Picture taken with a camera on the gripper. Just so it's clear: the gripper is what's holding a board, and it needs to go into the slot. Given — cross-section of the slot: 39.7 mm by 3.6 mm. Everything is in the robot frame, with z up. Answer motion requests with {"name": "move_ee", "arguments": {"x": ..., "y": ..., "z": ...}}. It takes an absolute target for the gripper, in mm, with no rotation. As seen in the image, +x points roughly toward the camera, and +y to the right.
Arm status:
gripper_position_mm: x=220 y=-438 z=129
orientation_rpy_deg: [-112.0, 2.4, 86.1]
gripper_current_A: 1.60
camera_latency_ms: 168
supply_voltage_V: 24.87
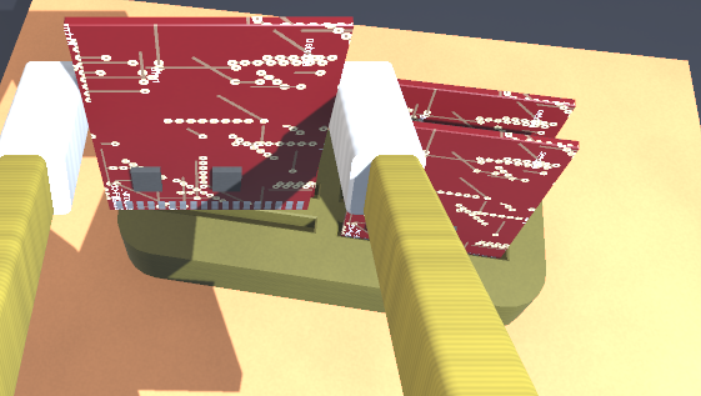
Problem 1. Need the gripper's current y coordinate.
-438
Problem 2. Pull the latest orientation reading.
[-112.0, 2.4, 86.1]
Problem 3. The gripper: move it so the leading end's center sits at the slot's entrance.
{"name": "move_ee", "arguments": {"x": 203, "y": -432, "z": 89}}
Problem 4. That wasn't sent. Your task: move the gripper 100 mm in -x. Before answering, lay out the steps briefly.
Now at x=220 y=-438 z=129
Move by x=-100 y=0 z=0
x: 220 - 100 = 120
y: -438 + 0 = -438
z: 129 + 0 = 129
Answer: {"name": "move_ee", "arguments": {"x": 120, "y": -438, "z": 129}}
